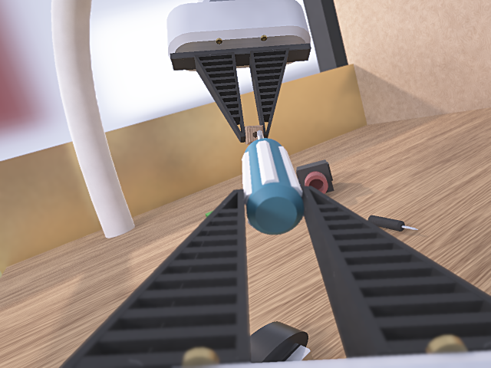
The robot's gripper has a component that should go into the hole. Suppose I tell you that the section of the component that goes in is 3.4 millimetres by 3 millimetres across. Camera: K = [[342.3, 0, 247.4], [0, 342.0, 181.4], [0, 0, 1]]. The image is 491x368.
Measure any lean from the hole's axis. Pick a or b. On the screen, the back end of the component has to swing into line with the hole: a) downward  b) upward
b

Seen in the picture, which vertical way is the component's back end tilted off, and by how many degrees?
Down, 17°

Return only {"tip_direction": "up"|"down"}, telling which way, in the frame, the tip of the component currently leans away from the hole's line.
{"tip_direction": "up"}

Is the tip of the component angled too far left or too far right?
Too far right

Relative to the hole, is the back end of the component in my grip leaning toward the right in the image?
No

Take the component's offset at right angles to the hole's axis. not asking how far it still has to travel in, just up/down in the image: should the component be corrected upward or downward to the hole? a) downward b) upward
a

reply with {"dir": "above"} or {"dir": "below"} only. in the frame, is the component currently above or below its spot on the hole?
{"dir": "above"}

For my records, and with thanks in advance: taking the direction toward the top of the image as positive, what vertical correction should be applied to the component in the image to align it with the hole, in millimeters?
-1 mm
